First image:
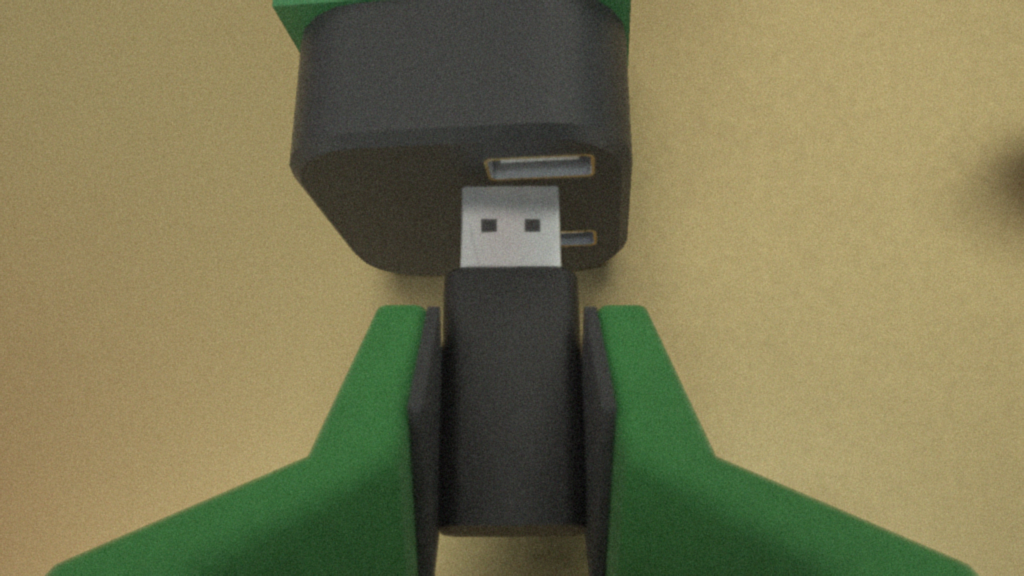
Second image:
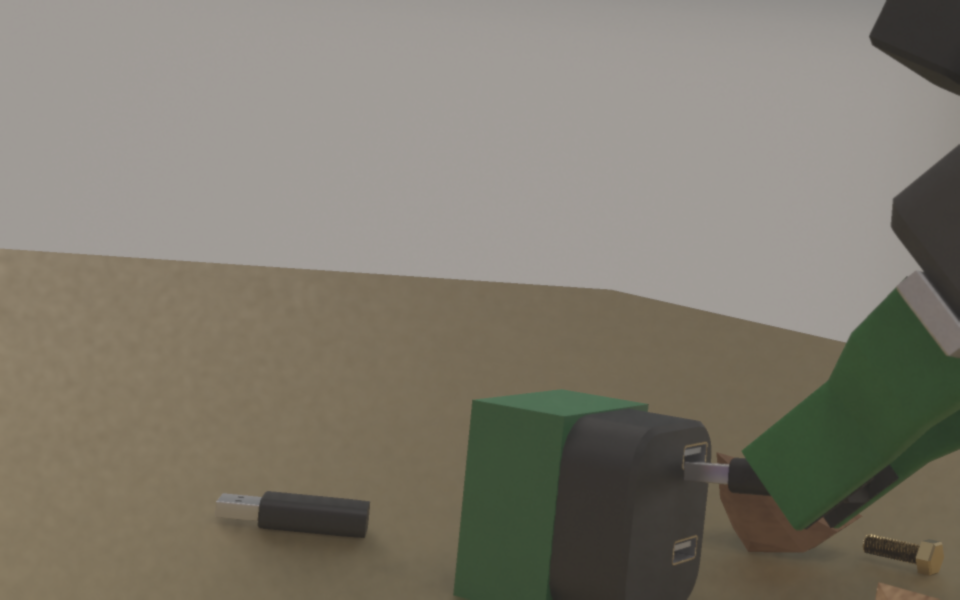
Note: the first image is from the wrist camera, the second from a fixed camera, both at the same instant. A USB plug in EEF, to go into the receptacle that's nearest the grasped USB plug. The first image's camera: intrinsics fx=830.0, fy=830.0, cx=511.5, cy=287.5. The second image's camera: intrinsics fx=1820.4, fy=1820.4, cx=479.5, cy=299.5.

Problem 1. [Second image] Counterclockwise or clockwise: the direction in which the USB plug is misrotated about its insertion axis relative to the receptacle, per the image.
clockwise
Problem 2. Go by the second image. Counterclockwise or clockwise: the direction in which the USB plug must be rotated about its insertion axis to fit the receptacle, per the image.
counterclockwise
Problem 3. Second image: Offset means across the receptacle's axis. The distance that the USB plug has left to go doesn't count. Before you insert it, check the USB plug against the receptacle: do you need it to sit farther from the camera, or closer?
Farther
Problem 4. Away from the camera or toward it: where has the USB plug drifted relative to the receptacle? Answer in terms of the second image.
Toward it
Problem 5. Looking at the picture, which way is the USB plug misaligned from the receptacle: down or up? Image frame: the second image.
Down
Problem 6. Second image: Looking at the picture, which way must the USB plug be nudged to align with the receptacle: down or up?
Up
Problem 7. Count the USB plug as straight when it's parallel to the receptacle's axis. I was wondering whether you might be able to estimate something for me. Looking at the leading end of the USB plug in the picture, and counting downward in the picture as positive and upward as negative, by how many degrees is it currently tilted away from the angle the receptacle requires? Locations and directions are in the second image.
+6°
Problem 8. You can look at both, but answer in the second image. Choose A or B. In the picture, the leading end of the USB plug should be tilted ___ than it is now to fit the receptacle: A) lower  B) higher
B
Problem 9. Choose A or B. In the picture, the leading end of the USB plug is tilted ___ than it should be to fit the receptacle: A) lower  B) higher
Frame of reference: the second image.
A
